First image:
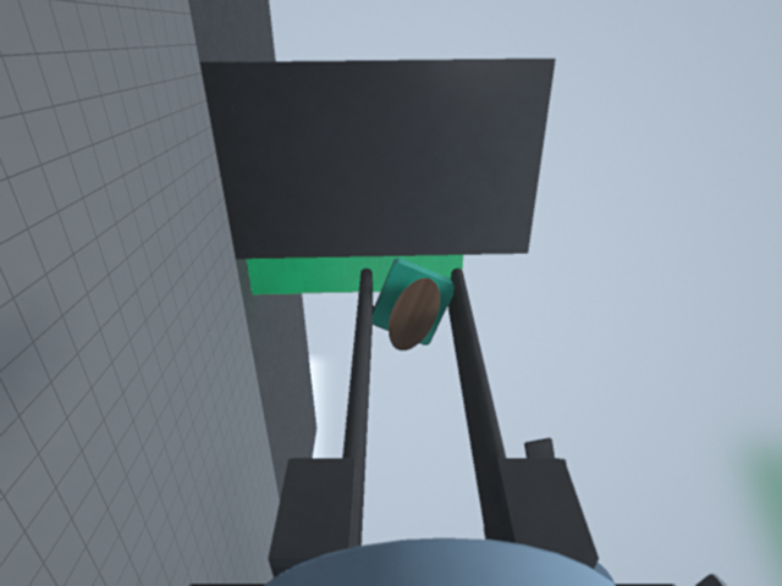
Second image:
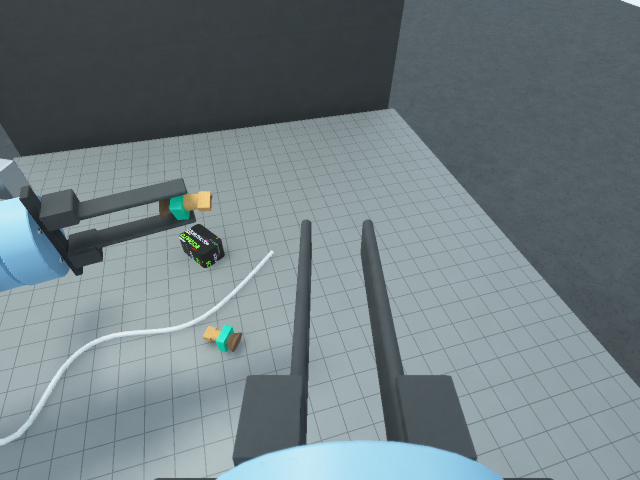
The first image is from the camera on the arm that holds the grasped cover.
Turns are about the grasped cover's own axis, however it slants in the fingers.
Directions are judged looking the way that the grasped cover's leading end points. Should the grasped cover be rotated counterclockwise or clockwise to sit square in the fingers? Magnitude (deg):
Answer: Counterclockwise, 23°
